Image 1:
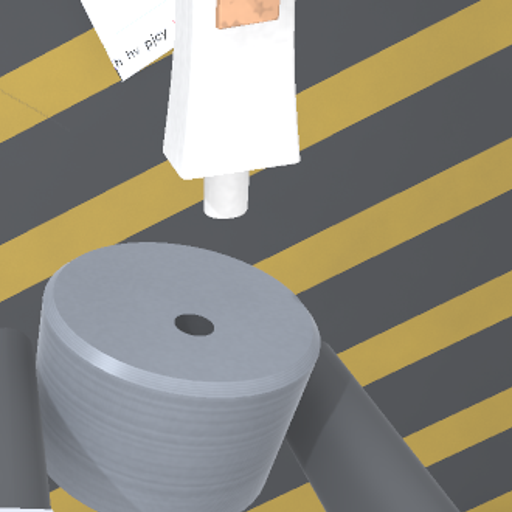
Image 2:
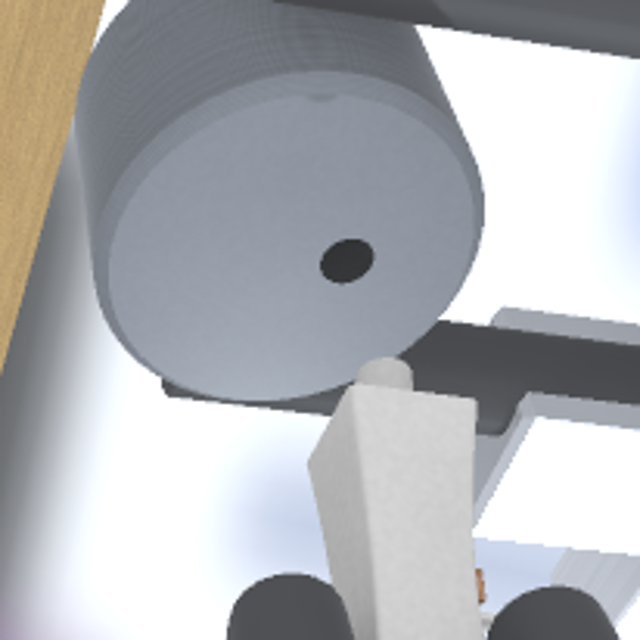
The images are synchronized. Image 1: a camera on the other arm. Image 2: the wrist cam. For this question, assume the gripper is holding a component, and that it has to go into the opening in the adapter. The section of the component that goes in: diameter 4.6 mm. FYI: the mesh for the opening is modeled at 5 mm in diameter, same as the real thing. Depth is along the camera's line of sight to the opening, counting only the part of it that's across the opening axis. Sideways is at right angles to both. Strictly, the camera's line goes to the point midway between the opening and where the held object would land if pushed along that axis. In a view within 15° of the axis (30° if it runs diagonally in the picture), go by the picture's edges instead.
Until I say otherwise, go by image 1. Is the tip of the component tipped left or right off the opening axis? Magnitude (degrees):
12° right
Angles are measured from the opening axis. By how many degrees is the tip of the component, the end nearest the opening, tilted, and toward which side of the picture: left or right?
12° to the right
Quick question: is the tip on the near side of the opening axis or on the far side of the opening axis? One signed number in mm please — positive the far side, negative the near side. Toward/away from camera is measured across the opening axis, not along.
0.0
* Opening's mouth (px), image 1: [194, 324]
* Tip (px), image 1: [225, 210]
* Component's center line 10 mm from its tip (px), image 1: [228, 120]
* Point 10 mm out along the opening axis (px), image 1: [213, 254]
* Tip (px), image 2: [383, 374]
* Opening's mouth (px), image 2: [347, 261]
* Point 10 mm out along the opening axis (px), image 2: [369, 331]
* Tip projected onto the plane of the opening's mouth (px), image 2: [347, 261]
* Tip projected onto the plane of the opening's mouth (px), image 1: [194, 324]
